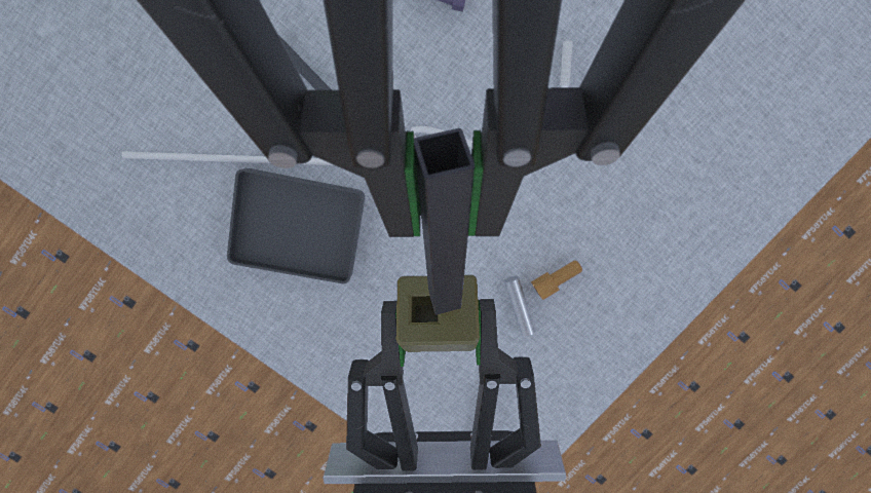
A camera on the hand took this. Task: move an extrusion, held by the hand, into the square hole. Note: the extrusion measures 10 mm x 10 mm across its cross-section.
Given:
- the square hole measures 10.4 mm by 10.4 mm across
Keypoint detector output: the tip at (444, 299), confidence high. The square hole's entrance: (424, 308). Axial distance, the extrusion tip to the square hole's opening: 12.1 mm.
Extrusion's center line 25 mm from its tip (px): (444, 273)
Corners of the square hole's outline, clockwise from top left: (411, 295), (437, 295), (437, 321), (411, 322)
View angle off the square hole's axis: 11°
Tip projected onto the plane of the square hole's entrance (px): (445, 305)
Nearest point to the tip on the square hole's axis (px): (422, 302)
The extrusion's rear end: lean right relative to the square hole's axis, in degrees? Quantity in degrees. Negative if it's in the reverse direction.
1
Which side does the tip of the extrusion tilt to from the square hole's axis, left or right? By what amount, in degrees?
1° left
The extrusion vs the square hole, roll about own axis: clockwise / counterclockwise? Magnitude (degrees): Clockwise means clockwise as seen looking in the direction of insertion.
14° counterclockwise
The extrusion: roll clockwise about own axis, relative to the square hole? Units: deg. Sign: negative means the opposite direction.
-14
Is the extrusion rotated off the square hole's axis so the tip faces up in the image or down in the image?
Down
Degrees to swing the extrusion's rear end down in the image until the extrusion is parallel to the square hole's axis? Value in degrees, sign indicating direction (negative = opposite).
7
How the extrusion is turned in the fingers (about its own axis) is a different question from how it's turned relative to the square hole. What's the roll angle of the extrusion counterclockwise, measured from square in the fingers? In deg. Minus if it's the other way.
15
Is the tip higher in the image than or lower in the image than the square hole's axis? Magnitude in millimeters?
1.2 mm higher
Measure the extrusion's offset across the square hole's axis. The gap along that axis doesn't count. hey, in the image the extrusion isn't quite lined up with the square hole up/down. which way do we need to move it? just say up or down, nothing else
down
